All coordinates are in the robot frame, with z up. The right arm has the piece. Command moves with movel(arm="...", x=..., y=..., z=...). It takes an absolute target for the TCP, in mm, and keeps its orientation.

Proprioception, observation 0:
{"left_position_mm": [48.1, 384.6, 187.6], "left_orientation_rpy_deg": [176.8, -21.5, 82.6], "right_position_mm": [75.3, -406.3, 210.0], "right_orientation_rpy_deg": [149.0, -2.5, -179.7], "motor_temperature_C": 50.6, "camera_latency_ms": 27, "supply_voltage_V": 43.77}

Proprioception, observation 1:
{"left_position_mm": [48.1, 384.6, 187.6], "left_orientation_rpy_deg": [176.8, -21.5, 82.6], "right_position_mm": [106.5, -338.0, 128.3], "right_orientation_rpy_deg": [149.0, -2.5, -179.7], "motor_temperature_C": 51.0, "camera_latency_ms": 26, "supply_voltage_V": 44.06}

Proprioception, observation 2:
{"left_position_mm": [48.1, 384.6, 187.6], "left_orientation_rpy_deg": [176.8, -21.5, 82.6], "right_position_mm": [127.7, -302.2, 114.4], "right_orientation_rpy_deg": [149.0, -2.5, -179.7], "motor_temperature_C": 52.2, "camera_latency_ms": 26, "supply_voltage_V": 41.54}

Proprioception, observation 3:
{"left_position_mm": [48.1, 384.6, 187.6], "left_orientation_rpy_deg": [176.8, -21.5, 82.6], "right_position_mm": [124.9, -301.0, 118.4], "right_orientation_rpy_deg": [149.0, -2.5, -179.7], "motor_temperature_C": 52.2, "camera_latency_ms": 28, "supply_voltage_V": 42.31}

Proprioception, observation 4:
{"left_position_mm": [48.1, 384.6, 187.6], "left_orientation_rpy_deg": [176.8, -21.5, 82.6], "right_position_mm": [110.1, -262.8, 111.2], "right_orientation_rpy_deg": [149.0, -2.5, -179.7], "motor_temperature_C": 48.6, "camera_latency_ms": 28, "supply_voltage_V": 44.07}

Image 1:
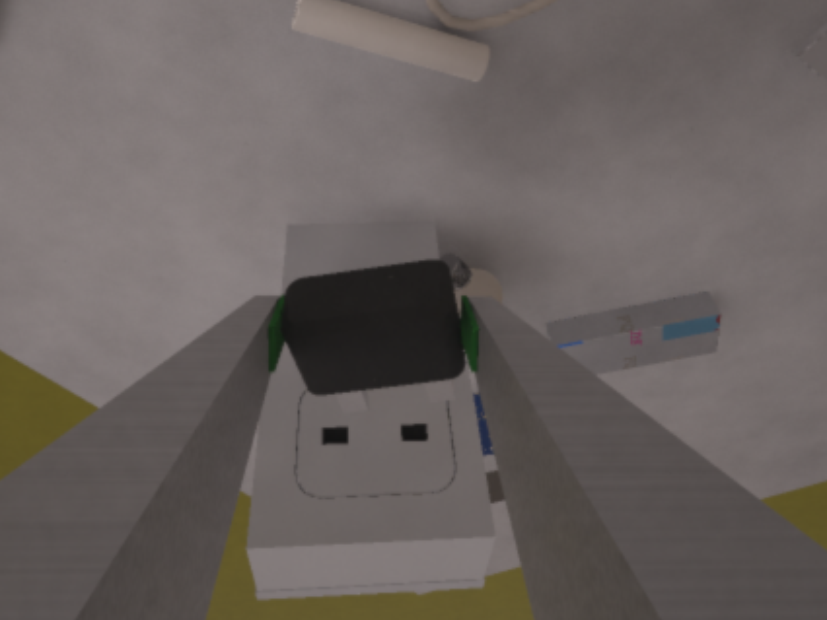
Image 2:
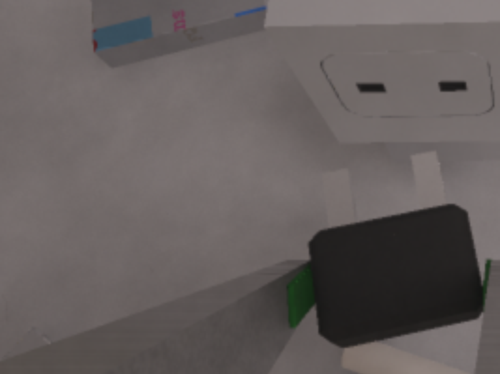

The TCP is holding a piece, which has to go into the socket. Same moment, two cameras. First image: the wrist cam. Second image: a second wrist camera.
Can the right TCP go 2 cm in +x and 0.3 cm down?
movel(arm="right", x=130.1, y=-262.8, z=108.2)
